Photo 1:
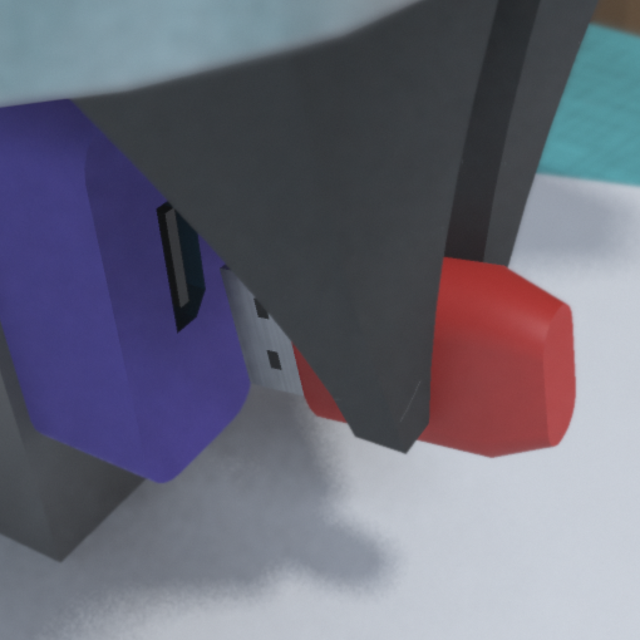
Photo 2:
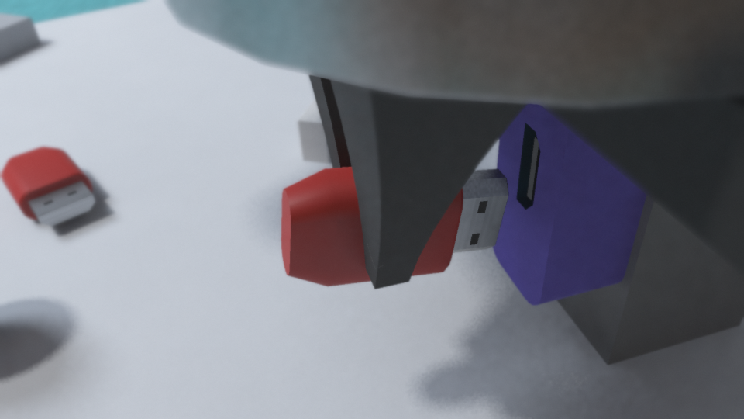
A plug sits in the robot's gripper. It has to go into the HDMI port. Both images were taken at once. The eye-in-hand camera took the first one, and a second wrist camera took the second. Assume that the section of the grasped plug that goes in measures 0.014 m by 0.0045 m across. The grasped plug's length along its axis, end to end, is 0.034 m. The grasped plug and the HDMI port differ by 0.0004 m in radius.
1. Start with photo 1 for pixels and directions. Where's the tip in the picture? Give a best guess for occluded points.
(246, 316)
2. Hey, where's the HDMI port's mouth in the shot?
(183, 261)
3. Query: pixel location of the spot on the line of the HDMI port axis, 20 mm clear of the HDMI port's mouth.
(357, 316)
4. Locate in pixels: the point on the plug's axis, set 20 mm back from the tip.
(417, 349)
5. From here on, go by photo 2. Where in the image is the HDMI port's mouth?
(528, 170)
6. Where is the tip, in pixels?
(496, 213)
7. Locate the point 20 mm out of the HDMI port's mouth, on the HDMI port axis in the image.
(410, 196)
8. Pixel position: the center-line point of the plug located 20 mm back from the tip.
(378, 224)
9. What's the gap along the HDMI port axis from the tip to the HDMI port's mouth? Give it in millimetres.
6 mm
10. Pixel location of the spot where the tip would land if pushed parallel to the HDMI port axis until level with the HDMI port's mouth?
(529, 205)
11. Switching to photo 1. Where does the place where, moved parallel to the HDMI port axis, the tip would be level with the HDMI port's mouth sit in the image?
(200, 300)
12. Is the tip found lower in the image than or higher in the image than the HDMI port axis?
lower
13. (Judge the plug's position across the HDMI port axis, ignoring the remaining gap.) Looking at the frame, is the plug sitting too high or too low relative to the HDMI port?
Too low
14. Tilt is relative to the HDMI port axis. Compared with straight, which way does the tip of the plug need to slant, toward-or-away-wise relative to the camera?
Toward the camera
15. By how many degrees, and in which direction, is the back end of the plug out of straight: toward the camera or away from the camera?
6°, toward the camera
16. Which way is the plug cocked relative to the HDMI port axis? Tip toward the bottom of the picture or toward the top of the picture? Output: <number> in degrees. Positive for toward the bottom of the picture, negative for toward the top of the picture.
6
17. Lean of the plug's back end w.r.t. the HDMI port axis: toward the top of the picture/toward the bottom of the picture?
up
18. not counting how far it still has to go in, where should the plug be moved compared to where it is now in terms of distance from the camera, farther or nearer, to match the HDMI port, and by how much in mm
nearer, 5 mm
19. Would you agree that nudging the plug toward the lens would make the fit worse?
No
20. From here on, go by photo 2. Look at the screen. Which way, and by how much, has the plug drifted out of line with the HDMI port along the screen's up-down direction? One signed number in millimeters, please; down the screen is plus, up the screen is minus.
+6 mm
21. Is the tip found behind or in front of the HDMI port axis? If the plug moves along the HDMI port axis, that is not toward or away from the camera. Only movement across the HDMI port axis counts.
behind
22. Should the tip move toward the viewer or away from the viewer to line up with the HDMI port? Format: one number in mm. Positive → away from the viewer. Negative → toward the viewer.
-2
